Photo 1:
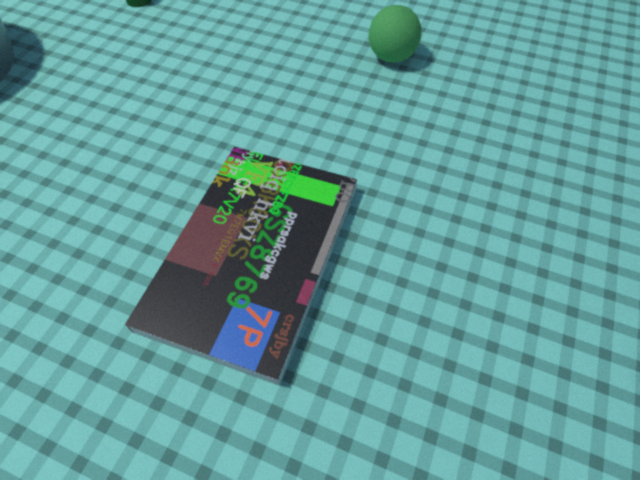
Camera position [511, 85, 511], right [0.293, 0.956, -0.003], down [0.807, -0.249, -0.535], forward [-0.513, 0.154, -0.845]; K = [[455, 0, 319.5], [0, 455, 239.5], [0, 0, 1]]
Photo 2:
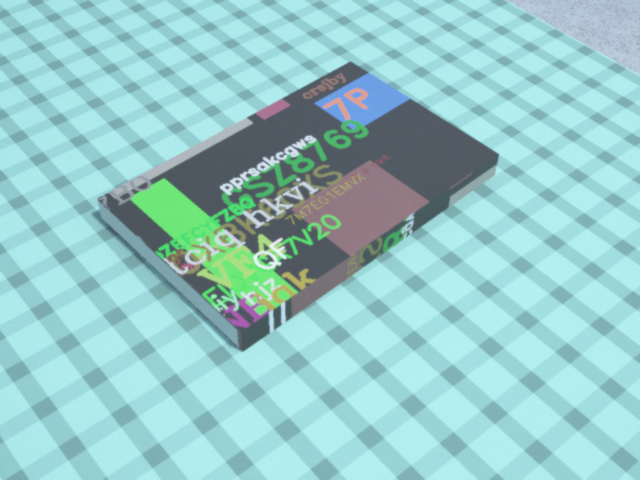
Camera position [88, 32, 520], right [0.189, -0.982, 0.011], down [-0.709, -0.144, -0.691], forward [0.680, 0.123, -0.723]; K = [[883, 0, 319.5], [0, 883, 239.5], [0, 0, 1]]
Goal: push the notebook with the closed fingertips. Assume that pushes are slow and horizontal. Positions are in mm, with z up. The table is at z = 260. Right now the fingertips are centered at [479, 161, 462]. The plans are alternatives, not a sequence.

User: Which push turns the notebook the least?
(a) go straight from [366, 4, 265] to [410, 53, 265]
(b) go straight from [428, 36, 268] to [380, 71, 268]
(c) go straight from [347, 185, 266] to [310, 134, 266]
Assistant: (b)

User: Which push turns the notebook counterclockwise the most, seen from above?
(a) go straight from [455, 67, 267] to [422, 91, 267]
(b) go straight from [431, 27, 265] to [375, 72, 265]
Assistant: (a)

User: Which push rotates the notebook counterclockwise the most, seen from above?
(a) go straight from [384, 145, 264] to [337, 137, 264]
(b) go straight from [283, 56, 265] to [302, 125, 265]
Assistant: (a)

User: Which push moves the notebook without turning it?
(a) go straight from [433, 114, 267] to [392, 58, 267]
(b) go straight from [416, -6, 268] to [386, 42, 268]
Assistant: (b)
